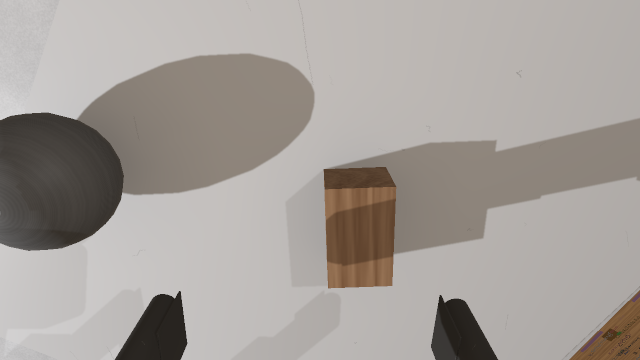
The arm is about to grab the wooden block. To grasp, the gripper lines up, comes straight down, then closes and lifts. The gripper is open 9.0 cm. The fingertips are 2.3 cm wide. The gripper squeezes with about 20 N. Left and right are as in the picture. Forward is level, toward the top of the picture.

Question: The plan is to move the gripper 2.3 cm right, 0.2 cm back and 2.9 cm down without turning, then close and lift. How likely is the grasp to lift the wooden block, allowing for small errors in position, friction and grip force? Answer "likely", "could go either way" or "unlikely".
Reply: could go either way

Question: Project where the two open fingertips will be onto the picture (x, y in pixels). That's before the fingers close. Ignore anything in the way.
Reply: (260, 275) and (467, 278)

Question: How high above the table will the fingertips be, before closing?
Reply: 2.5 cm

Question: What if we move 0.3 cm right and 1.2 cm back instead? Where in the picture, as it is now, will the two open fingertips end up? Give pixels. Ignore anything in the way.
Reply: (195, 344) and (438, 347)

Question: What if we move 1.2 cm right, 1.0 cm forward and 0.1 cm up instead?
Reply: (214, 295) and (473, 299)

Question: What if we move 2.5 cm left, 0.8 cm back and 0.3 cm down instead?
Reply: (123, 330) and (364, 333)

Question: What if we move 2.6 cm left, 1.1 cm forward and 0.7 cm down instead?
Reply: (116, 281) and (362, 285)
